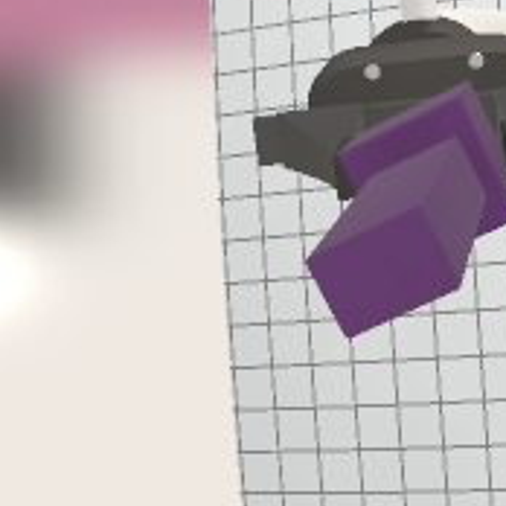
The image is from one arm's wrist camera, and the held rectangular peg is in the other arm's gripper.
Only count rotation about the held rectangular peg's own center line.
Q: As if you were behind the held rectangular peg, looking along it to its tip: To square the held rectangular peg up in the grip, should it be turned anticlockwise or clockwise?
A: Anticlockwise
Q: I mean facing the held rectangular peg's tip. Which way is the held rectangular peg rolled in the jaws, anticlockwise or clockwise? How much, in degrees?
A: 21° anticlockwise
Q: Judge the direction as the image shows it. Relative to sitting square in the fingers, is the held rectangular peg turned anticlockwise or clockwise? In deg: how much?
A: 21° anticlockwise
